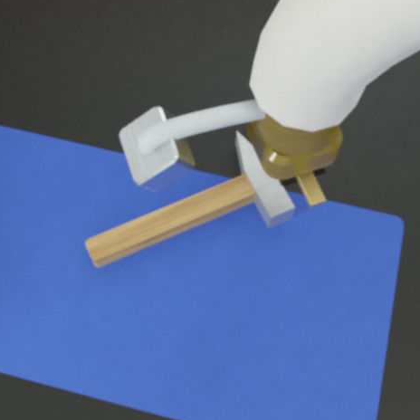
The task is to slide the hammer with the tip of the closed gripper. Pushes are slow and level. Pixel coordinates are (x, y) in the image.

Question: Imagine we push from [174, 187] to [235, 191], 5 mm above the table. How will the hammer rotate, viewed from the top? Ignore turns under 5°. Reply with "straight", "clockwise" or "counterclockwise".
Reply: counterclockwise
